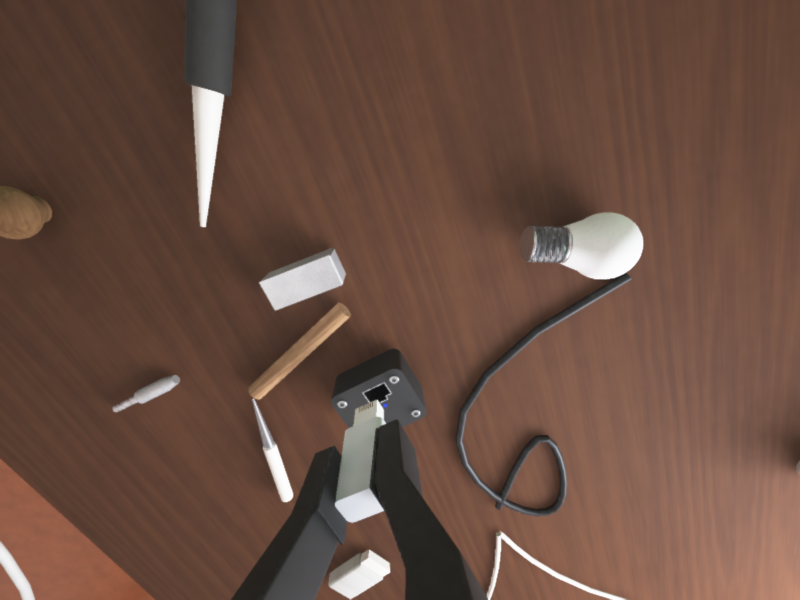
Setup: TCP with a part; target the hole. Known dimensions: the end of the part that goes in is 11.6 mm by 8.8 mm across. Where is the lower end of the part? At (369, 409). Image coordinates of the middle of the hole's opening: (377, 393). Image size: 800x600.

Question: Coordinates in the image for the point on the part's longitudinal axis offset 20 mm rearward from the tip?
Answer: (367, 440)

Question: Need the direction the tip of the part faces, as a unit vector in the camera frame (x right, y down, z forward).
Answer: [-0.04, -0.37, 0.93]

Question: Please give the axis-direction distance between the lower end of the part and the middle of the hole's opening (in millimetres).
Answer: 13.4

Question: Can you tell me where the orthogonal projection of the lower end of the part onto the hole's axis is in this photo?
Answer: (376, 410)

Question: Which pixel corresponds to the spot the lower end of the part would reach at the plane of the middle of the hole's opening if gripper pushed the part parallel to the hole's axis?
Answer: (370, 391)

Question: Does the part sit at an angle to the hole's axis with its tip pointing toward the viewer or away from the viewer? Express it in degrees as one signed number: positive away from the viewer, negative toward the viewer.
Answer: 0.0

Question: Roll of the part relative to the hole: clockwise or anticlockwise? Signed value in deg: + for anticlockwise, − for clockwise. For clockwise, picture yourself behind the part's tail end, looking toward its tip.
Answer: -1.9

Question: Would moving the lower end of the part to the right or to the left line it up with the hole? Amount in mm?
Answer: 3.4 mm right
